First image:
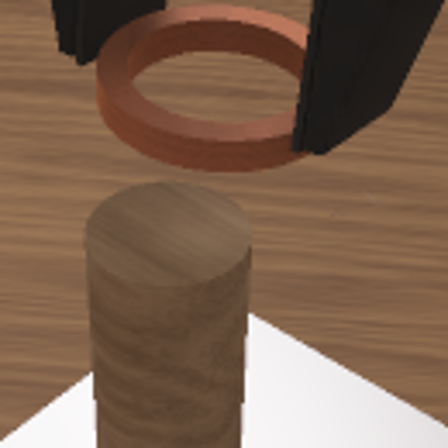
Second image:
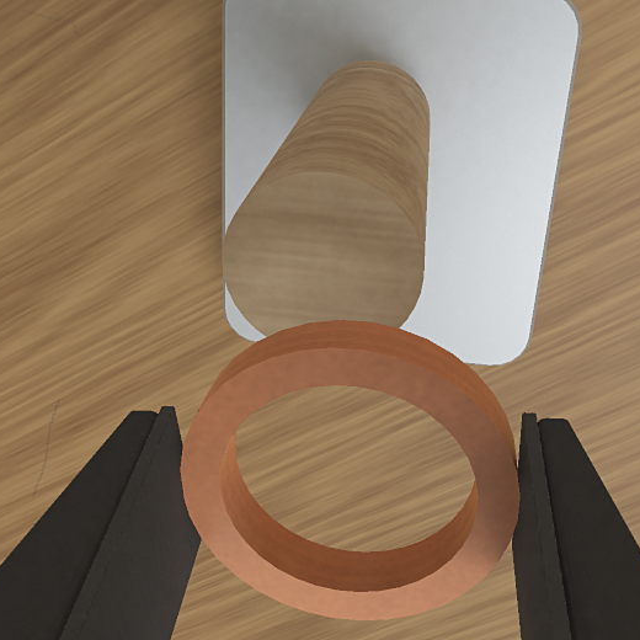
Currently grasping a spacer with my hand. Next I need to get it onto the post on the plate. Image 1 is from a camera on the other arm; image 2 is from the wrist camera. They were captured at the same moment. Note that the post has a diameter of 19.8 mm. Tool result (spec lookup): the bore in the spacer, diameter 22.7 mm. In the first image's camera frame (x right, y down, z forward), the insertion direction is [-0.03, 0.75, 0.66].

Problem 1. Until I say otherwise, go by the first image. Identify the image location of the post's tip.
x=168, y=231
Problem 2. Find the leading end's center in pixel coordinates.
x=219, y=101
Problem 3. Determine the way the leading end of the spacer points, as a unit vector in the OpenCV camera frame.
[-0.06, 0.74, 0.67]
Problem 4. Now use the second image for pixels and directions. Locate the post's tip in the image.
x=322, y=268
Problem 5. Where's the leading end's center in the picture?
x=354, y=458
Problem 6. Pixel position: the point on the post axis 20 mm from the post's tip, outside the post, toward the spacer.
x=282, y=388
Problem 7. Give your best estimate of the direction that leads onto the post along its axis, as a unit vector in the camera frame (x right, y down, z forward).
[0.05, -0.35, 0.94]
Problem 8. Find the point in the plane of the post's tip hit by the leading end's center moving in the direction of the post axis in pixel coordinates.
x=363, y=401
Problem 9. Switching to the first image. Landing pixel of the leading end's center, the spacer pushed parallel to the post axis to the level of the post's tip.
x=218, y=159
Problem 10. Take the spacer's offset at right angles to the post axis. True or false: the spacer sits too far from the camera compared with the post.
True
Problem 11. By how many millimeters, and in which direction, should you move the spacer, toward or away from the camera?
14.6 mm toward the camera
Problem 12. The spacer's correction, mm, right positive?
-5.9 mm
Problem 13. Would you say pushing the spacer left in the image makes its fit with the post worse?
No
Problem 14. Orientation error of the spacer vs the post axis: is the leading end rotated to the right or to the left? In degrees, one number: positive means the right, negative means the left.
-1.7
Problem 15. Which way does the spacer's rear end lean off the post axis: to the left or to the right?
right
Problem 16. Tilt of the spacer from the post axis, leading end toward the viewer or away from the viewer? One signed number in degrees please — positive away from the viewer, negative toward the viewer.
0.6
